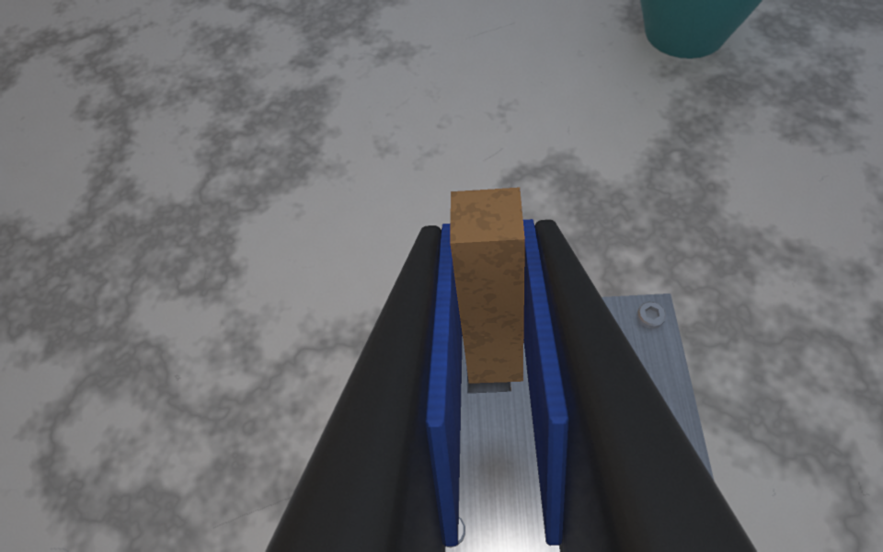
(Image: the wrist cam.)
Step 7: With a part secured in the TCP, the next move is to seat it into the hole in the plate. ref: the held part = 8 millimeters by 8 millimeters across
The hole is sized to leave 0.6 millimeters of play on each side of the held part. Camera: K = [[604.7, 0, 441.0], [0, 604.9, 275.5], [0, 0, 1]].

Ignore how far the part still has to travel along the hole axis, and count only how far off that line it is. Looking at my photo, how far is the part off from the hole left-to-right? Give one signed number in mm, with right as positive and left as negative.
+1.3 mm
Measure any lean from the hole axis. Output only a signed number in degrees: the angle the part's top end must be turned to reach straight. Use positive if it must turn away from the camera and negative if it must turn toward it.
-8.8
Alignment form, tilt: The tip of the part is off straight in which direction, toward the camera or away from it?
The tip is off straight by 8.8° toward the camera.
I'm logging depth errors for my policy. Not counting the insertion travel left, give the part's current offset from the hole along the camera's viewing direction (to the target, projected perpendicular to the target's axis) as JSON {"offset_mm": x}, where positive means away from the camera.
{"offset_mm": -12.2}
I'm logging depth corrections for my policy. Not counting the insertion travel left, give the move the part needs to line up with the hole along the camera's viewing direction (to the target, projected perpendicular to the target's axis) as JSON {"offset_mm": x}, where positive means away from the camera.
{"offset_mm": 12.2}
